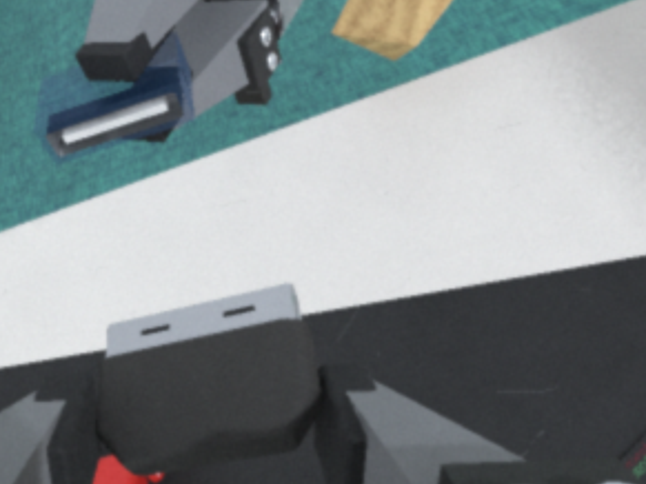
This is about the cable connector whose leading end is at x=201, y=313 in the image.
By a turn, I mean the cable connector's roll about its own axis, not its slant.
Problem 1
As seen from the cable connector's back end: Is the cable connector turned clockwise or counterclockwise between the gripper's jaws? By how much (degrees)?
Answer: 17 degrees counterclockwise
